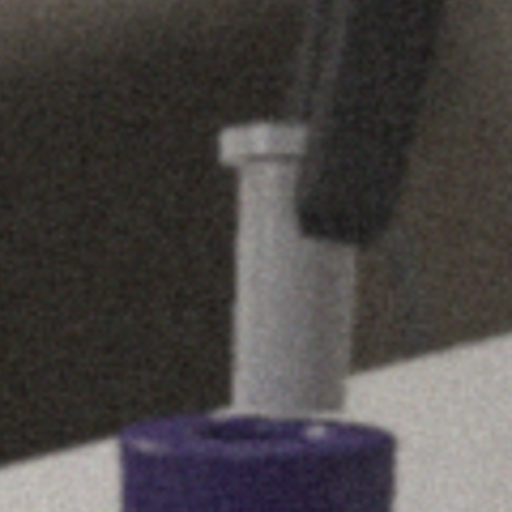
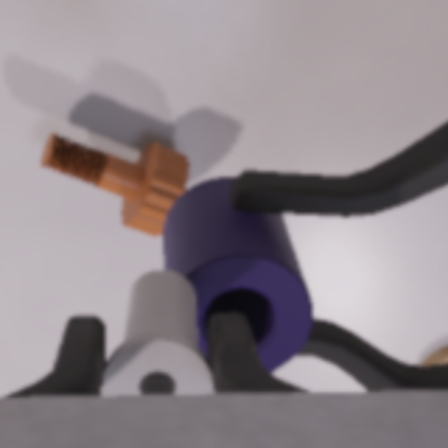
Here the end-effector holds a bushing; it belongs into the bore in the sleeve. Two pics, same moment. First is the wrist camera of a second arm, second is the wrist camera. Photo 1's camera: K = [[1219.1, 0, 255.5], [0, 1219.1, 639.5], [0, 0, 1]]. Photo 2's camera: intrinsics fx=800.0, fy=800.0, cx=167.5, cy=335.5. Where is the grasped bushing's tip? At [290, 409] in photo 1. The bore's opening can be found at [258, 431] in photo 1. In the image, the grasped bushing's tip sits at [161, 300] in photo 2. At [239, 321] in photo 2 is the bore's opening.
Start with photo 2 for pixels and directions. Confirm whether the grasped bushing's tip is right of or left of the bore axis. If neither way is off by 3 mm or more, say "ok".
Left
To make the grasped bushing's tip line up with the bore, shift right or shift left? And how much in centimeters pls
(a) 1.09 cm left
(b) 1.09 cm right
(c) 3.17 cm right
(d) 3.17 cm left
b
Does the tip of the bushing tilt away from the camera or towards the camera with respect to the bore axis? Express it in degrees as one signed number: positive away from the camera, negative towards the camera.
2
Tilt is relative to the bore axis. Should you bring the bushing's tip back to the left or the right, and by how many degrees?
The left, 2°
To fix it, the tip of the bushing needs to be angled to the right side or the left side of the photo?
It needs to be angled to the left side.
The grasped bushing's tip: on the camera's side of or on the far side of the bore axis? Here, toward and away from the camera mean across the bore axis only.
Camera's side
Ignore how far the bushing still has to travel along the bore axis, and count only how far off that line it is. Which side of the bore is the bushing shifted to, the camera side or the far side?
The camera side, 5.2 mm.
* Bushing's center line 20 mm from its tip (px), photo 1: [300, 164]
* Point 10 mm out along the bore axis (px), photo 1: [259, 298]
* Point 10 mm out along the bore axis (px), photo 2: [246, 359]
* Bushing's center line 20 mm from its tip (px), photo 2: [158, 377]
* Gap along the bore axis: 0.04 cm
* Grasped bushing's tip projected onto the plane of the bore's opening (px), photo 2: [161, 298]
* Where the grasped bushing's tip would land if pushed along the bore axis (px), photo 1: [290, 413]
